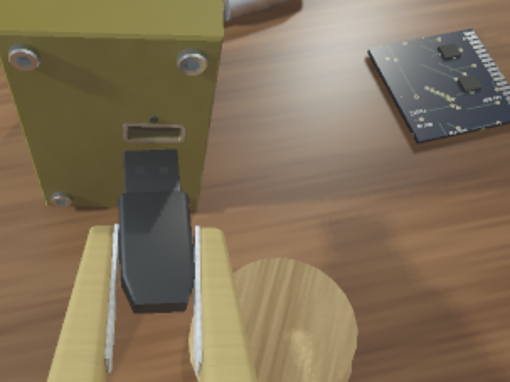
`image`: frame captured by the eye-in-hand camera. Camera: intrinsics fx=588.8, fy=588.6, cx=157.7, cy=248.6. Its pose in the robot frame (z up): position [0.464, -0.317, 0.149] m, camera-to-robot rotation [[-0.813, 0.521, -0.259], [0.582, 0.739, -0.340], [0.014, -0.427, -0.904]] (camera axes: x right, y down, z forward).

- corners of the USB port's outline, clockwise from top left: (126, 126), (181, 127), (180, 140), (127, 139)
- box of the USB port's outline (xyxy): [126, 126, 181, 140]
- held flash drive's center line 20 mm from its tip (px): (155, 232)
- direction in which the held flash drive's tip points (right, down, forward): [-0.06, -0.89, 0.46]
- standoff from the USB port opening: 7.2 mm
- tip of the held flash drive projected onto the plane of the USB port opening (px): (151, 129)
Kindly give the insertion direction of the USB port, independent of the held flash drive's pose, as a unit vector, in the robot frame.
[-0.60, -0.80, 0.00]
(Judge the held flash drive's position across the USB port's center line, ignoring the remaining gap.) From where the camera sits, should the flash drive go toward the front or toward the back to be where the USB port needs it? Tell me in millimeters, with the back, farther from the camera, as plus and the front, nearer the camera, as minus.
+1.6 mm
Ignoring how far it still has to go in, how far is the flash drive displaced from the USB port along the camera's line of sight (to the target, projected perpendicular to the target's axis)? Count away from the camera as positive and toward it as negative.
-1.6 mm
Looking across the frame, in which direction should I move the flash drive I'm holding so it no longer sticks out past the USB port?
To the right.
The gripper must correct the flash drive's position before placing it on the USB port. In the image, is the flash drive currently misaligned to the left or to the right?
To the left
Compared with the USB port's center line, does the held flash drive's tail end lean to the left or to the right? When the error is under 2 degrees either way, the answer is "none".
right
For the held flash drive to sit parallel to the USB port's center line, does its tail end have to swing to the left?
yes
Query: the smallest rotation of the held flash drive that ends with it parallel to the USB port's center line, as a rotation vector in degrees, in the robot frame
[-2, 1, -4]
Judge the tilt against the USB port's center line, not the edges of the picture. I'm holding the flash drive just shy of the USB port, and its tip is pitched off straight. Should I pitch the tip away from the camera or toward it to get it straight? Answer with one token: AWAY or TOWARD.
TOWARD
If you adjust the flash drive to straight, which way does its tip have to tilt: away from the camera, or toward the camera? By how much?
Toward the camera, 2 degrees
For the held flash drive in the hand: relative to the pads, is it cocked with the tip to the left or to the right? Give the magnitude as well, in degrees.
4 degrees left
